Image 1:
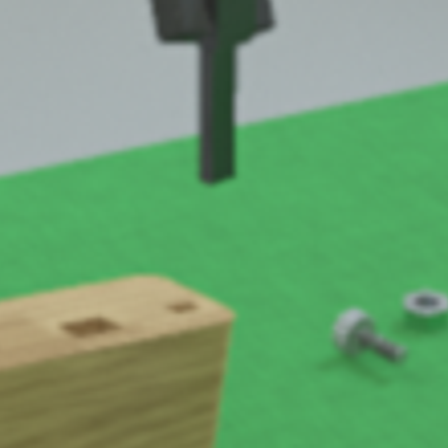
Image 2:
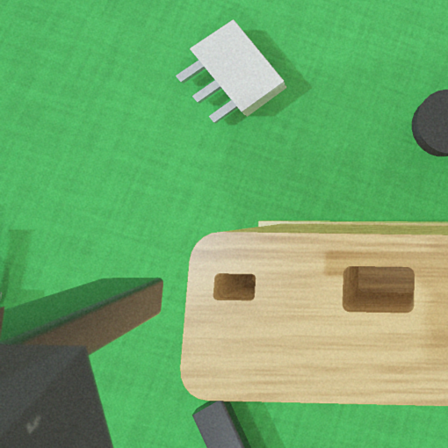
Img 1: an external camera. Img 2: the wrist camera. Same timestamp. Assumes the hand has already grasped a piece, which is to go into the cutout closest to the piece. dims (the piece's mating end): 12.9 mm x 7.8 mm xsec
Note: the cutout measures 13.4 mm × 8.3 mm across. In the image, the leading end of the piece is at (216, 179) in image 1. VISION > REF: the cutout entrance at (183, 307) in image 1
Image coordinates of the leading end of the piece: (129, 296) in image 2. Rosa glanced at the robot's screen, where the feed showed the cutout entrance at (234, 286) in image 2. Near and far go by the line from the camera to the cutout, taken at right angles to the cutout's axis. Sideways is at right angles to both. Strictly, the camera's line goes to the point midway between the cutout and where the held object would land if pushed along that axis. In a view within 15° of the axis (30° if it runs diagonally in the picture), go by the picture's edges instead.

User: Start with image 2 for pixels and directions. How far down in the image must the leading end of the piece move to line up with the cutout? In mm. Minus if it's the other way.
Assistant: 6.8
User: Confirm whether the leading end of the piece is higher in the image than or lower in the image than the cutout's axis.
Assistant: higher
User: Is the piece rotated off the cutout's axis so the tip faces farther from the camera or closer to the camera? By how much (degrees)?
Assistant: farther, 9°
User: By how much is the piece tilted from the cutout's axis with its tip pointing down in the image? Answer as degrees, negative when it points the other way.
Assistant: -4
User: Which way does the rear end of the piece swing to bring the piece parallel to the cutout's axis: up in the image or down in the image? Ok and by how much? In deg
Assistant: up, 4°
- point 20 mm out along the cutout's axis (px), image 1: (190, 257)
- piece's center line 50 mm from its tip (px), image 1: (218, 44)
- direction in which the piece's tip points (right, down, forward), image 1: [0.03, 0.87, 0.50]
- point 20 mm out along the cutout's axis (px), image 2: (204, 299)
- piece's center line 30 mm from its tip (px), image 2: (34, 338)
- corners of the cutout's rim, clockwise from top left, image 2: (214, 273), (256, 273), (254, 300), (212, 300)
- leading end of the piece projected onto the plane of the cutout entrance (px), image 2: (233, 264)
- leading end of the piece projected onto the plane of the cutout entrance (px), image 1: (198, 313)
